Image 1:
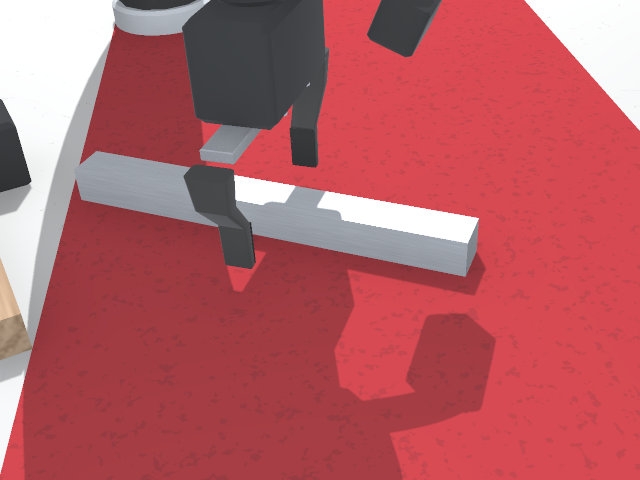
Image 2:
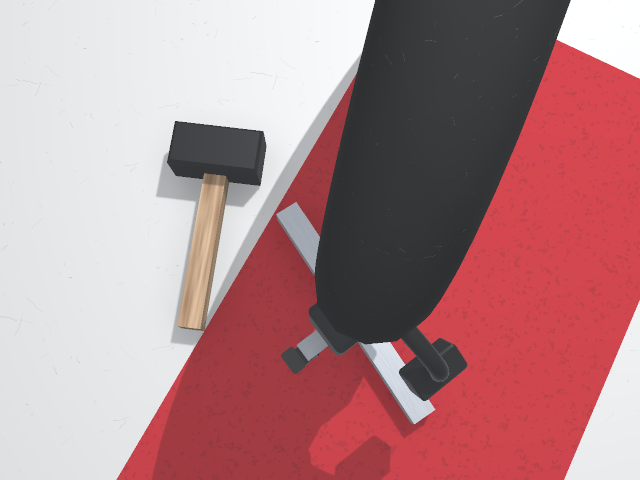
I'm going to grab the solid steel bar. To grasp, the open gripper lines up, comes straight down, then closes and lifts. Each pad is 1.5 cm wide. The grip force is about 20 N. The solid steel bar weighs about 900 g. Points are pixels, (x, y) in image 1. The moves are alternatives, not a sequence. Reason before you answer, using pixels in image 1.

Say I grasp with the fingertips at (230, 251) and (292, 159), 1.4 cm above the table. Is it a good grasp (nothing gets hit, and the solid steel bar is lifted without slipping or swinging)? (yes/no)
Way in: clear.
The fingers overlap it by 0.7 cm from their tips.
Width at the pads: 2.4 cm
Once gripped, the pads press on it head-on.
Weight: about 900 g
Center of mass: (264, 208), 0.1 cm horizontally from the middle of where it's gripped
The pads can hold that.
Answer: yes

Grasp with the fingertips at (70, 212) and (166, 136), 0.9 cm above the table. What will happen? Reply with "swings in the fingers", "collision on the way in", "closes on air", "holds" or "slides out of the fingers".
Way in: clear.
The fingers overlap it by 1.2 cm from their tips.
Width at the pads: 2.3 cm
Once gripped, the pads press on it head-on.
Weight: about 900 g
Center of mass: (264, 208), 10.3 cm horizontally from the middle of where it's gripped
That's more twist than the pads can resist.
Answer: swings in the fingers
